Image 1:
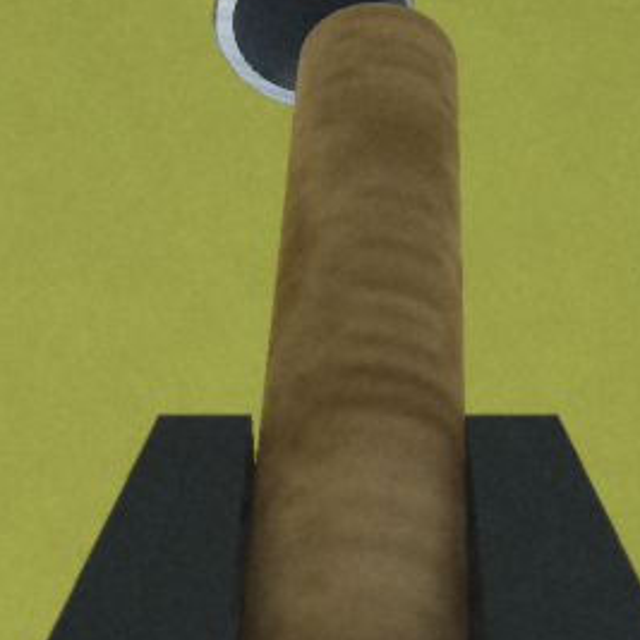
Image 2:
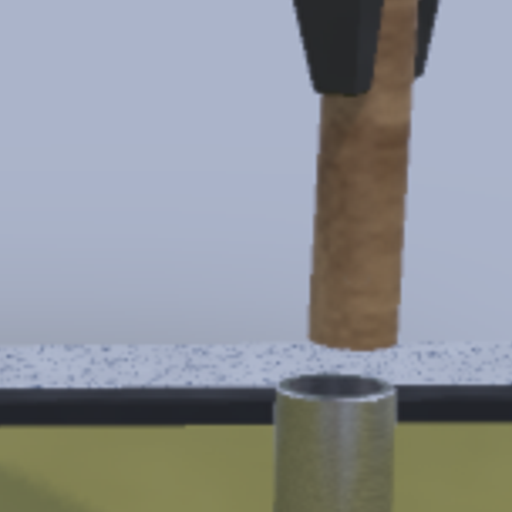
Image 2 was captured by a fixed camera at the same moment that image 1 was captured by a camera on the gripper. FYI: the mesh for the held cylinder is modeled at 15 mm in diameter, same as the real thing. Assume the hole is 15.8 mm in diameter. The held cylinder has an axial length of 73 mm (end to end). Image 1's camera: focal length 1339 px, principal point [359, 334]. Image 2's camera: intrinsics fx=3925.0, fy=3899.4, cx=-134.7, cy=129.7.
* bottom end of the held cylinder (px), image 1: [378, 69]
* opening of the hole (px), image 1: [313, 27]
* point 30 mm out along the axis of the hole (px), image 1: [299, 232]
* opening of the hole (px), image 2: [335, 386]
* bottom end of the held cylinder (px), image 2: [352, 339]
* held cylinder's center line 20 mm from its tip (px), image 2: [359, 222]
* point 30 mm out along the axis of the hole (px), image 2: [338, 208]
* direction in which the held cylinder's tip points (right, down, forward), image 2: [-0.03, 0.98, 0.20]
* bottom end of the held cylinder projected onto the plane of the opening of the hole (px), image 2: [351, 378]
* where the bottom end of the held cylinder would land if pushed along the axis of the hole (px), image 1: [378, 29]
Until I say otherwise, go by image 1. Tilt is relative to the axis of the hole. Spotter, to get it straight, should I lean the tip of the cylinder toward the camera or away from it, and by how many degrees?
Away from the camera, 2.9°
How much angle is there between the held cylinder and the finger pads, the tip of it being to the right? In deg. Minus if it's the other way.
2.1
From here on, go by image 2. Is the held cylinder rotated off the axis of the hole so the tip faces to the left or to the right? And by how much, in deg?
2.1° left
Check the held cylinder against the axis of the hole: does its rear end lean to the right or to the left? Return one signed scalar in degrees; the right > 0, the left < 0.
2.1
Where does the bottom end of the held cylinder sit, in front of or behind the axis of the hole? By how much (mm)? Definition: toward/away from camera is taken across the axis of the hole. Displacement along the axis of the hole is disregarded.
5.7 mm behind
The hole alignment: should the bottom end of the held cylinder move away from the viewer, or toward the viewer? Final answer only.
toward
